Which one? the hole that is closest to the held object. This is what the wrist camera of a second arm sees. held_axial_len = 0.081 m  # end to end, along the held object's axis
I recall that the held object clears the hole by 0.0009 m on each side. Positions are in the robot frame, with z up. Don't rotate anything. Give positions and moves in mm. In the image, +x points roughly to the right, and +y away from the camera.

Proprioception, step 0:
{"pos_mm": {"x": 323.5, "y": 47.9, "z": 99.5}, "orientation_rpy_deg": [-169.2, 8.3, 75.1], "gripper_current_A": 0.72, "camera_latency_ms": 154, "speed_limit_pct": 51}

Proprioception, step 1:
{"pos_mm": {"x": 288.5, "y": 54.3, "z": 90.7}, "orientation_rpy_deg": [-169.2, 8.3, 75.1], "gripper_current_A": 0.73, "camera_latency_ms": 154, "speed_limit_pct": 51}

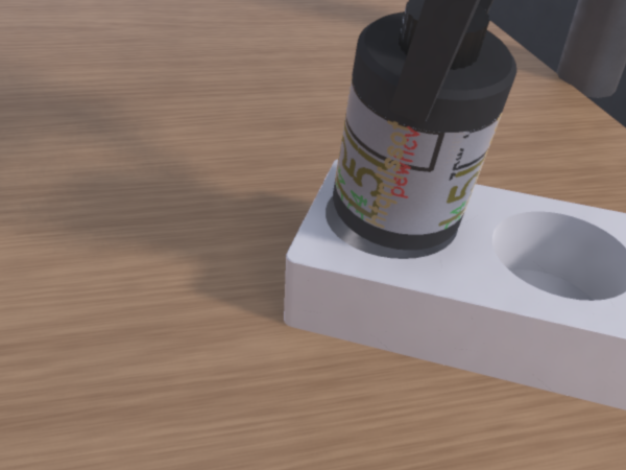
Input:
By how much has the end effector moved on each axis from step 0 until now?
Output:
{"x": -35.0, "y": 6.4, "z": -8.8}
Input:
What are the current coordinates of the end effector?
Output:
{"x": 288.5, "y": 54.3, "z": 90.7}
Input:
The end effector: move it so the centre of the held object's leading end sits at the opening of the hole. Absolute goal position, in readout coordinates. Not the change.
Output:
{"x": 287.2, "y": 54.1, "z": 85.4}
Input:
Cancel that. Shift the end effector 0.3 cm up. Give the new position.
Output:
{"x": 288.5, "y": 54.3, "z": 93.7}
